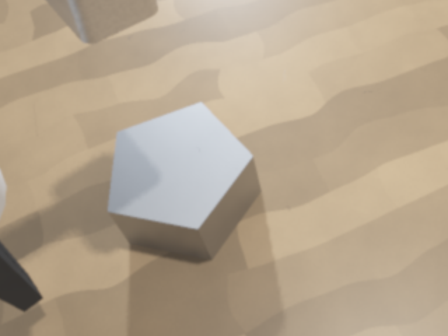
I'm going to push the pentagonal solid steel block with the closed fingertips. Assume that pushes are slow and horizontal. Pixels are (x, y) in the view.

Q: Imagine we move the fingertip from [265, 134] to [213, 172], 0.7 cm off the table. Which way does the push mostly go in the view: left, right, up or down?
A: left

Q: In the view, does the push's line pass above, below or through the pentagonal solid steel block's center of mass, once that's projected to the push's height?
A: Through it

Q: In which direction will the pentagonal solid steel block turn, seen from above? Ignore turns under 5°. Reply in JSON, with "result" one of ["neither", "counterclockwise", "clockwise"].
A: {"result": "neither"}
